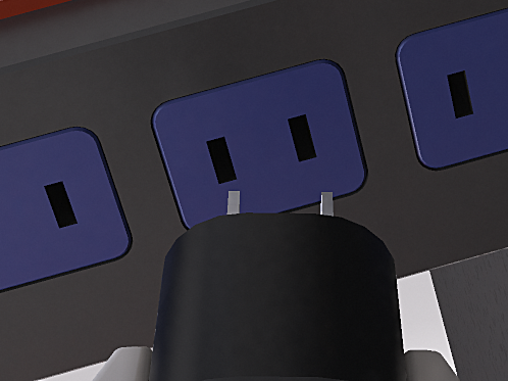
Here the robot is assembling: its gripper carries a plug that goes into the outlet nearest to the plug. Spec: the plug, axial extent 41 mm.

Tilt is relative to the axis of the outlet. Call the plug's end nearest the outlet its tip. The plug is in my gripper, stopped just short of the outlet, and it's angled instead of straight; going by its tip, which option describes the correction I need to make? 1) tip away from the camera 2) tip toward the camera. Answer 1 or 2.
1
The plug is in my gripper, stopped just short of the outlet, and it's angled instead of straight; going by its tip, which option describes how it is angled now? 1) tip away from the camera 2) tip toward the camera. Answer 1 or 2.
2
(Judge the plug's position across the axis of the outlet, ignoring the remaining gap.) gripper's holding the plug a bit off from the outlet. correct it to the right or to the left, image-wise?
to the left
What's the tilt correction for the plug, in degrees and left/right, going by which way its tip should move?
10° left
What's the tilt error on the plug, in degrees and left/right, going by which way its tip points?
10° right
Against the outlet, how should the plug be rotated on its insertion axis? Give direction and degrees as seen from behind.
Anticlockwise 13°
